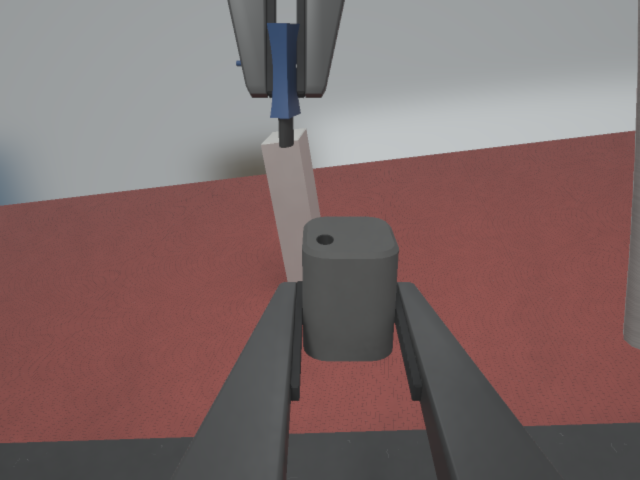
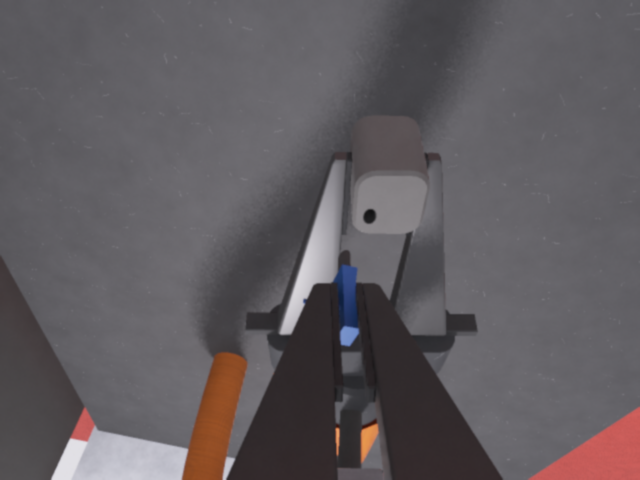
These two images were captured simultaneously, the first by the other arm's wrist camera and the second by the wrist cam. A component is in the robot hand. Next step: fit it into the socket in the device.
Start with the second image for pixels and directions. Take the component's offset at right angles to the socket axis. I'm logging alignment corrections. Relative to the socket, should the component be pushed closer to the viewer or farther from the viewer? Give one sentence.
It should be pushed farther from the viewer.
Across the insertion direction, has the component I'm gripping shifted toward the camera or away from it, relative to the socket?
It has shifted toward the camera.
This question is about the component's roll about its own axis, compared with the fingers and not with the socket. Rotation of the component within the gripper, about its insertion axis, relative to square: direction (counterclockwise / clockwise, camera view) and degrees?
clockwise, 17°
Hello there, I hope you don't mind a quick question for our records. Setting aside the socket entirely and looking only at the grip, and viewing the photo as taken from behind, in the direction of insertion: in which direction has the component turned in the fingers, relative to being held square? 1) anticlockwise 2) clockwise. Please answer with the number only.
2
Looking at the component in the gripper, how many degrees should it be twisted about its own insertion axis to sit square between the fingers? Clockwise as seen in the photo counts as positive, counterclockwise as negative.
-17°
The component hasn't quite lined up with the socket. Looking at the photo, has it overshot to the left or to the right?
It has overshot to the left.
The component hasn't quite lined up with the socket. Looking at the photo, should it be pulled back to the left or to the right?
It should be pulled back to the right.
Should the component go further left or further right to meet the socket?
right
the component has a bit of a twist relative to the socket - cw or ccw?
cw
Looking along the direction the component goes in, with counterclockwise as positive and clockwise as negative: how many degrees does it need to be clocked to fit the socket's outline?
17°
